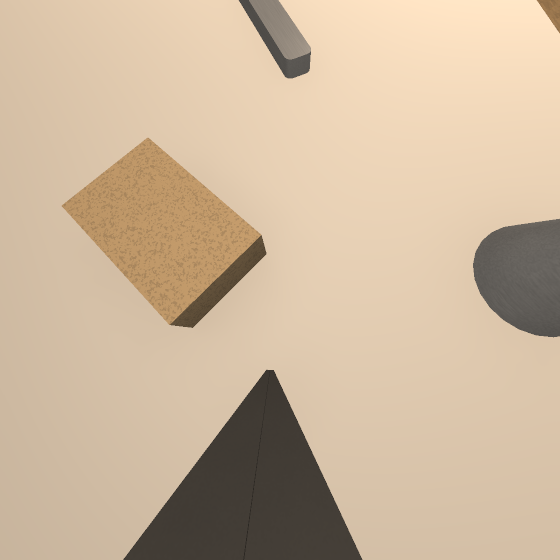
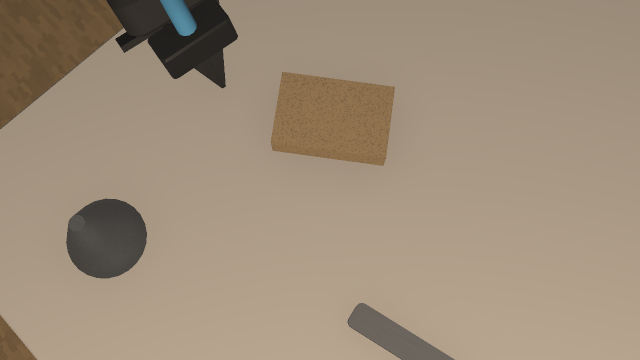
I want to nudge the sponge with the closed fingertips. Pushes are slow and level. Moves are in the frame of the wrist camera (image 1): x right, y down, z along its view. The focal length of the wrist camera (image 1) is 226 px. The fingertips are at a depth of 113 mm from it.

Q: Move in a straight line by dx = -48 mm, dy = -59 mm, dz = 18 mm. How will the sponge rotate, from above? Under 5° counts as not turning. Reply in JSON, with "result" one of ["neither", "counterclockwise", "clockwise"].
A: {"result": "neither"}
